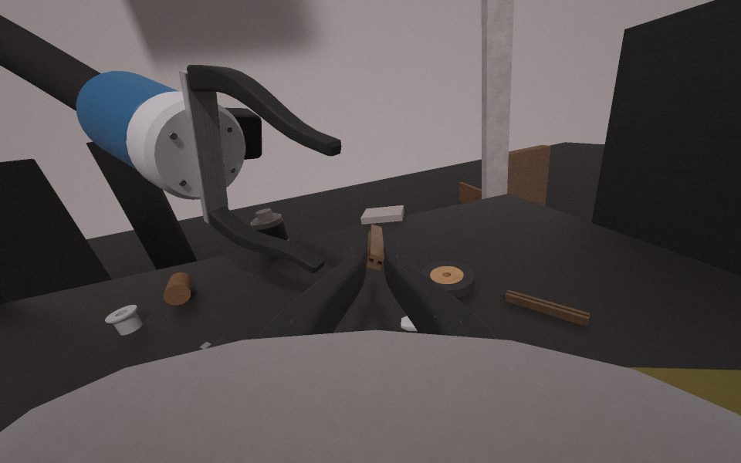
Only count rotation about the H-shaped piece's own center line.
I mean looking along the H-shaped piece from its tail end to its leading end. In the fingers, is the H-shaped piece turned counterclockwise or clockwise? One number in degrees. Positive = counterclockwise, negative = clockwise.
-18.1
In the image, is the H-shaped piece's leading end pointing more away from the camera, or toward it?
Away
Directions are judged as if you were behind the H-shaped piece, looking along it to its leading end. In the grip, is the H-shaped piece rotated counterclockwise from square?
No
